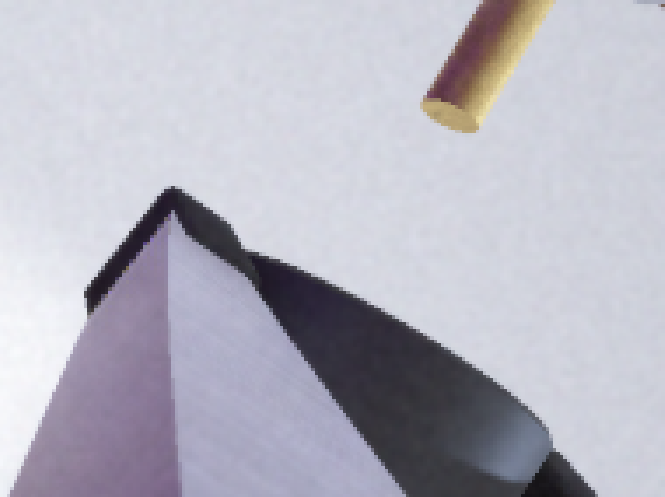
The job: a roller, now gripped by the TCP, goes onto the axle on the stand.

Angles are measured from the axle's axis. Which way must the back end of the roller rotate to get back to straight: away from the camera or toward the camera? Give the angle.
Toward the camera, 1.8°
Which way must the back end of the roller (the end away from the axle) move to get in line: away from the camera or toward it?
Toward it
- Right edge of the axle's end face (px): (478, 129)
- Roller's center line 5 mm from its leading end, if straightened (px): (356, 377)
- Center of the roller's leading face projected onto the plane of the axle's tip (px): (505, 126)
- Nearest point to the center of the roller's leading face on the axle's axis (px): (326, 323)
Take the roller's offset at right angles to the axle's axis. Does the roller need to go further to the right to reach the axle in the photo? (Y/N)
N
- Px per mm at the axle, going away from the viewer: 2.9
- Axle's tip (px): (449, 116)
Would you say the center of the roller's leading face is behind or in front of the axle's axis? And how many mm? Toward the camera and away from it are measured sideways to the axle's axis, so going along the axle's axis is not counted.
In front, 5 mm
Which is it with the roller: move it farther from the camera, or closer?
Move it farther from the camera, 5 mm.
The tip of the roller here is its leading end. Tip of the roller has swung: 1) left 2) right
2
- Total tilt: 3.1 degrees
